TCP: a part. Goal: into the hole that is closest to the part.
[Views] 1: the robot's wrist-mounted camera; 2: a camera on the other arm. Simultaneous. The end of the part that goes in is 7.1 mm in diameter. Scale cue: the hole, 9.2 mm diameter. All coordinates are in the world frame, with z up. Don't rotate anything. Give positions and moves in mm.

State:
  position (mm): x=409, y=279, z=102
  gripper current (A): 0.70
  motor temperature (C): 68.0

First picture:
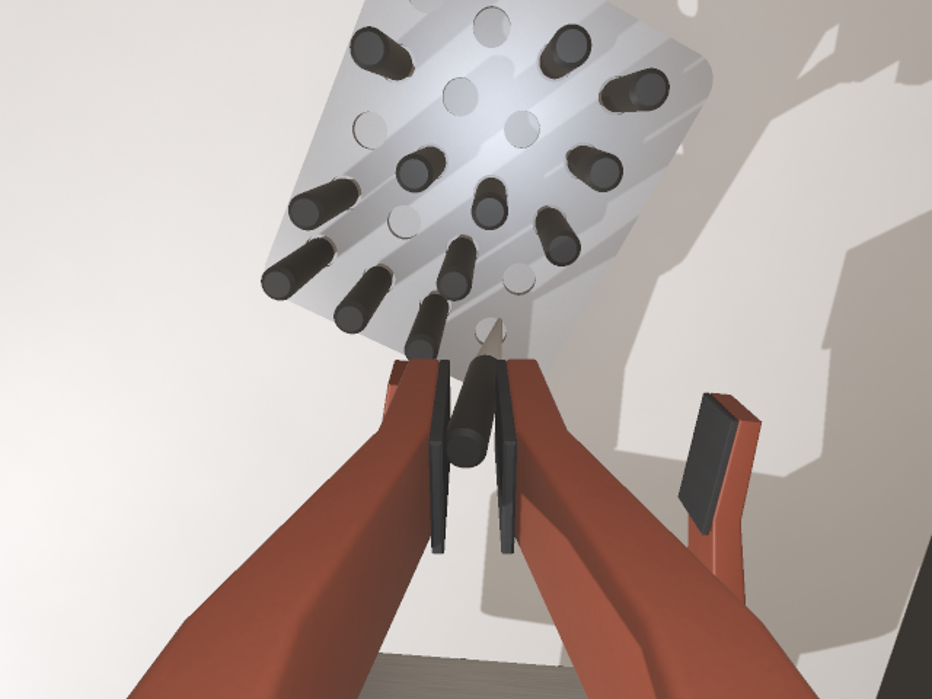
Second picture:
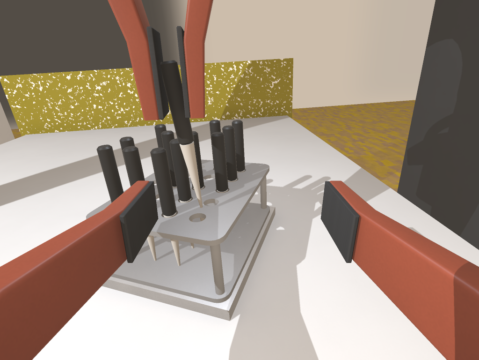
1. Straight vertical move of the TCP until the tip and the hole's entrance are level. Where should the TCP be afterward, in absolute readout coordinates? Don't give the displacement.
x=409, y=279, z=99
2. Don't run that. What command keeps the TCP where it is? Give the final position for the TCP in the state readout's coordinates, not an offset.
x=409, y=279, z=102
